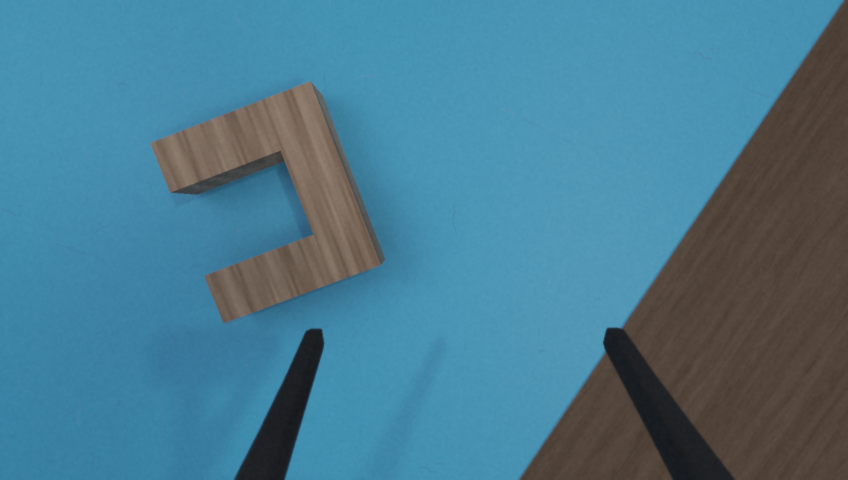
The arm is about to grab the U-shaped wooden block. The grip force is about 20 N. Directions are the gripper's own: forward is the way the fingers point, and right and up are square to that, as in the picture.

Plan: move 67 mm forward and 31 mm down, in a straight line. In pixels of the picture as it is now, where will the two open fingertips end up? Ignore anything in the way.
(363, 288) and (534, 287)

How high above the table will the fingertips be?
26 mm

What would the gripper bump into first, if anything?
Nothing

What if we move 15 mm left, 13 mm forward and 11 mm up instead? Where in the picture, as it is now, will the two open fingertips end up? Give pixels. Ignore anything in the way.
(275, 276) and (542, 274)

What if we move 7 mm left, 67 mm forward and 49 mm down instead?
(351, 320) and (514, 320)
